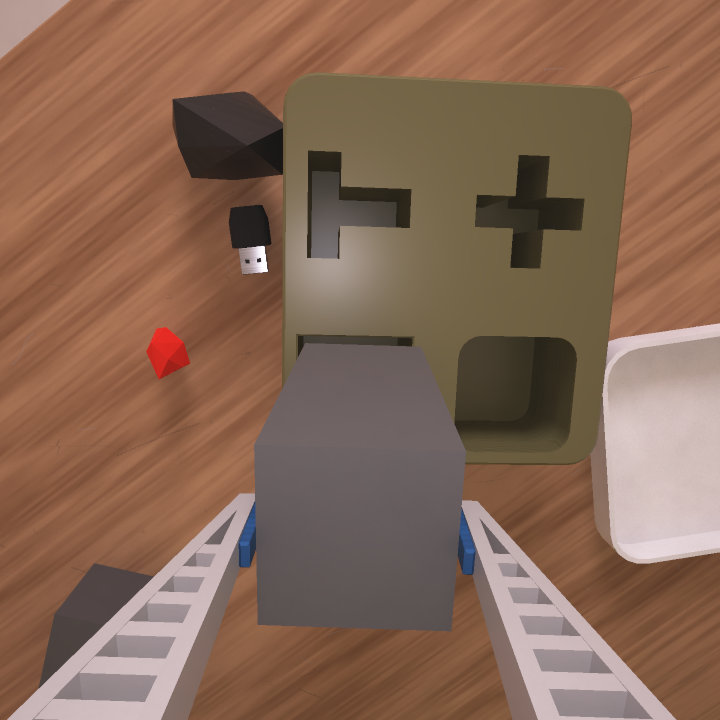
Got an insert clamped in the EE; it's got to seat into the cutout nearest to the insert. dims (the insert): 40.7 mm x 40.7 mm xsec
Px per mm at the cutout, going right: 2.6
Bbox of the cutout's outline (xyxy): [297, 336, 412, 447]
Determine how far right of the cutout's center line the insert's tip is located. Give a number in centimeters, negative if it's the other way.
+0.22
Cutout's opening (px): (354, 393)
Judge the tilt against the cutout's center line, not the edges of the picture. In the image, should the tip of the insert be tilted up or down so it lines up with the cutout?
down
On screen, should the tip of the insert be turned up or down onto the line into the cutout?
down
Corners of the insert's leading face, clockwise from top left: (305, 343), (421, 346), (415, 454), (304, 450)
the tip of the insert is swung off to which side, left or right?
right
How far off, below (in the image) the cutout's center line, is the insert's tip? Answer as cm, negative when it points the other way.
0.00
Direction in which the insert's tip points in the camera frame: [0.01, -0.25, 0.97]
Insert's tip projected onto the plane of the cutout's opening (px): (359, 393)
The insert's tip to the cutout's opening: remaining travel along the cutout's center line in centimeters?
Can't tell exactly from nearly end-on: probably 0.00 to 2.10 cm. A look from the side would settle it.
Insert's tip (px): (361, 400)
